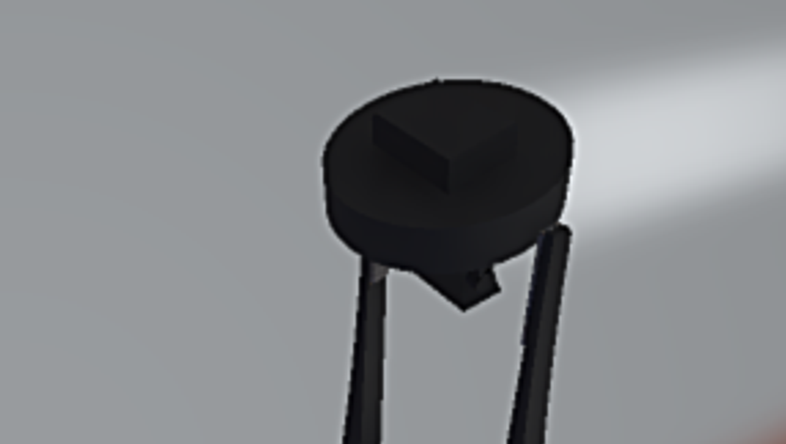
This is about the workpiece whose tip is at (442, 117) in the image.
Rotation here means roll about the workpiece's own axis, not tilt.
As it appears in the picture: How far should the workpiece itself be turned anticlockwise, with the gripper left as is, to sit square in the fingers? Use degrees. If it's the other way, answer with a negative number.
12
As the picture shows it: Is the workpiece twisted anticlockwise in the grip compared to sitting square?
no
